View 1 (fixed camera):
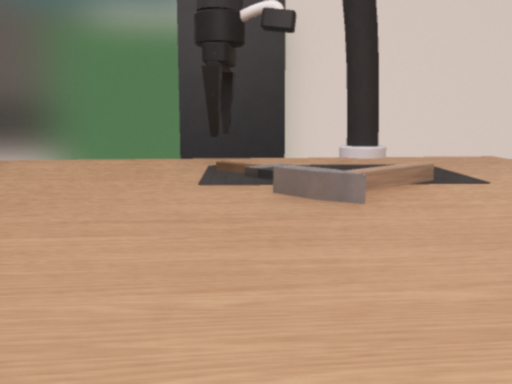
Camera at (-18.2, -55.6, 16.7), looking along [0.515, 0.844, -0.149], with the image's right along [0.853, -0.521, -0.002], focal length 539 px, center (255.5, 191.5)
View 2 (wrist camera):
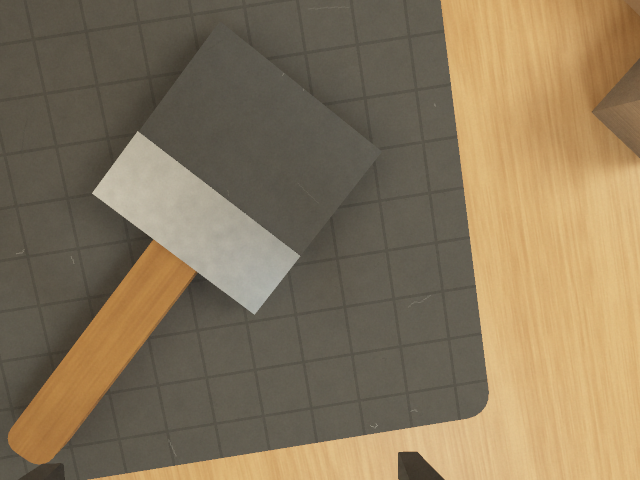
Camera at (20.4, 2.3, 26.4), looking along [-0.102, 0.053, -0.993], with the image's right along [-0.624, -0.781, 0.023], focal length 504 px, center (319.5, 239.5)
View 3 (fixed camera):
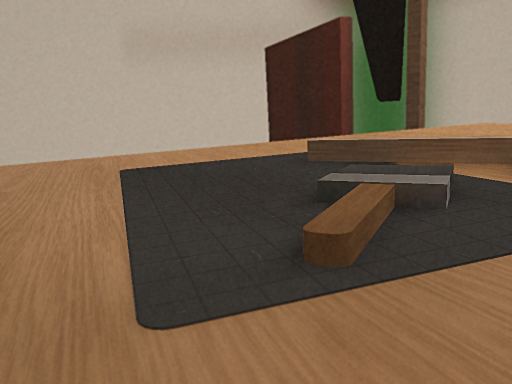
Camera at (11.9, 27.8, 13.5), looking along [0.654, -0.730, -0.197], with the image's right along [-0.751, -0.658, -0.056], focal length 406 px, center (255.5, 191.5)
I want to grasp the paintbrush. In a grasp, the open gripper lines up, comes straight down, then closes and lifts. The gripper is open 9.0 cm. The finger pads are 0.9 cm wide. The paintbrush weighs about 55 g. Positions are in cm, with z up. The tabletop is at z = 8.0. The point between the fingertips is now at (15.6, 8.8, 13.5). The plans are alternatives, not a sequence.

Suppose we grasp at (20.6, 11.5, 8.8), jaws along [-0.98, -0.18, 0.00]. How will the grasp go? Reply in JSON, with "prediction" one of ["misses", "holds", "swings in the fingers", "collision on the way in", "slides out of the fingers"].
{"prediction": "holds"}

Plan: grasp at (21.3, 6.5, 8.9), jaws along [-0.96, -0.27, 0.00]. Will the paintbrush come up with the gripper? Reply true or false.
true

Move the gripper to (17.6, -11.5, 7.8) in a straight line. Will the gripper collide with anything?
Yes.

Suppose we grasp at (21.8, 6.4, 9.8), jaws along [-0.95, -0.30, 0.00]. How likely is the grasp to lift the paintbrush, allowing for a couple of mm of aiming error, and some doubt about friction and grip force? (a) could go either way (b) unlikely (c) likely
b

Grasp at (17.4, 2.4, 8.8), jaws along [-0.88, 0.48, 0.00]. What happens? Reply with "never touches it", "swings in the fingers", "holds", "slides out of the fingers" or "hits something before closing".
hits something before closing

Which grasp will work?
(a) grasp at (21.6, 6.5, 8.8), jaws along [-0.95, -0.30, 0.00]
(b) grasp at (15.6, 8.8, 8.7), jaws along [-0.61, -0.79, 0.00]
(a)

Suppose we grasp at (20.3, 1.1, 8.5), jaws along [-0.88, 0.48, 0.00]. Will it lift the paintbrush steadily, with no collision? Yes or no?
No

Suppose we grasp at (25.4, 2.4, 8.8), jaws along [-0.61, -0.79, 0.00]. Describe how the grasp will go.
It slips out as the fingers close.

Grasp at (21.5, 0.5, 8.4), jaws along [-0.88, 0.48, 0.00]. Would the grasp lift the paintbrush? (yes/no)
no

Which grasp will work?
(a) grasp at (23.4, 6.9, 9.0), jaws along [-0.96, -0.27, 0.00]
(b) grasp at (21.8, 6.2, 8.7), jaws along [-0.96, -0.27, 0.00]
(b)

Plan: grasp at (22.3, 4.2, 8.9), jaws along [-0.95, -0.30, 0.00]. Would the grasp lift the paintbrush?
Yes.

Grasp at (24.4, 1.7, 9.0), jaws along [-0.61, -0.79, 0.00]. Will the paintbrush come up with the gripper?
No.
